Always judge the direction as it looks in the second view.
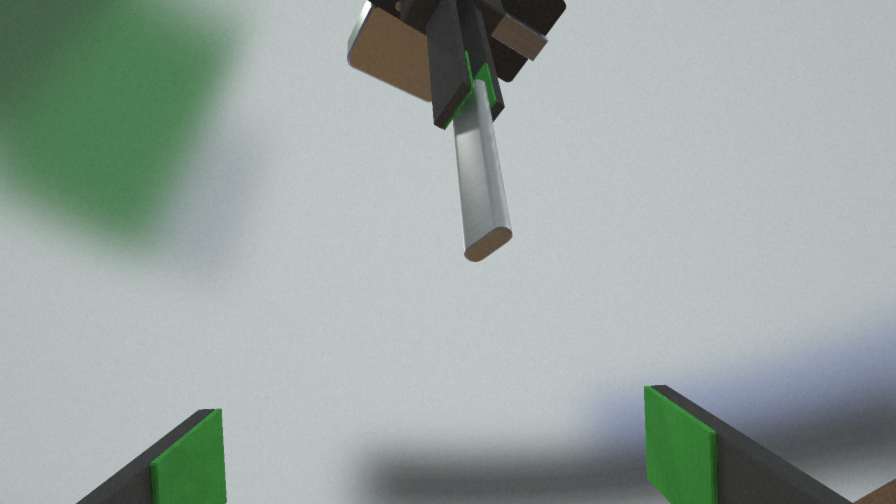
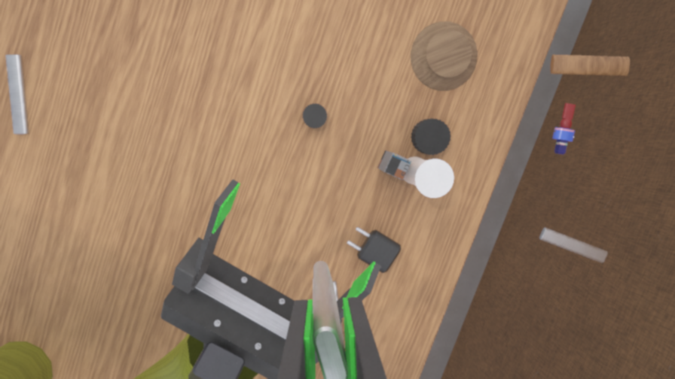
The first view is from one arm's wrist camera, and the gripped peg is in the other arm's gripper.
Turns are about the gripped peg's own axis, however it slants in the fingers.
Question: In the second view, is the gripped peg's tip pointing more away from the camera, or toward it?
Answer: away

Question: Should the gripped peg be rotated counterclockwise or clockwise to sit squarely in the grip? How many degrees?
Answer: clockwise, 14°

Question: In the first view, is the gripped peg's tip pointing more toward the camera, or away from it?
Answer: toward

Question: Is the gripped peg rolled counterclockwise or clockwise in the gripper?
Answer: counterclockwise
